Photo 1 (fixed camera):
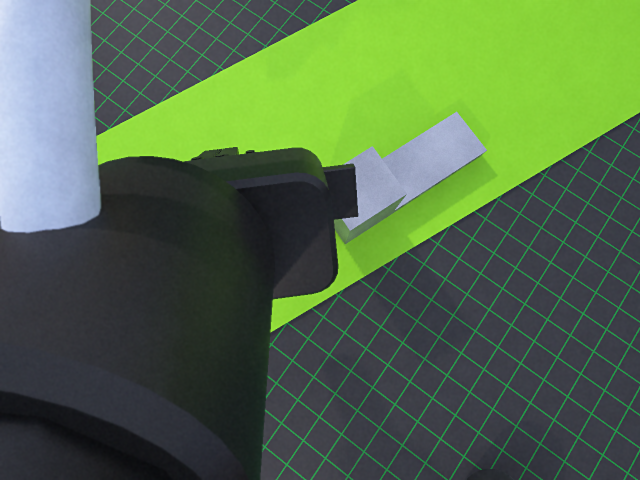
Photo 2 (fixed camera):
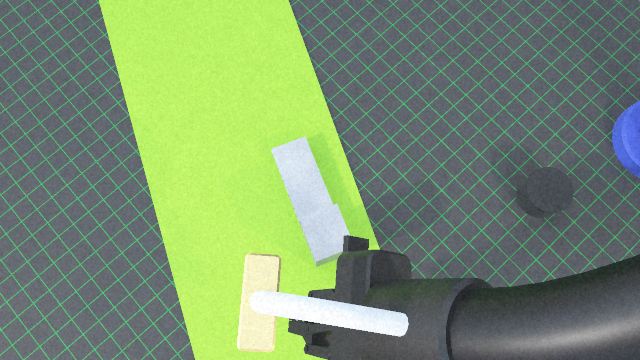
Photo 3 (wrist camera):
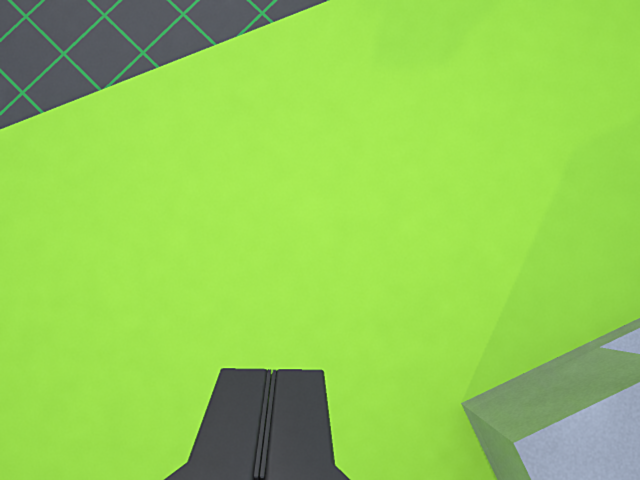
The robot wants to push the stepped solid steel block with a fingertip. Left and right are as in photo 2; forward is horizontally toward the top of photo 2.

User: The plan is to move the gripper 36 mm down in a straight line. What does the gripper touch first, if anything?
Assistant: Nothing
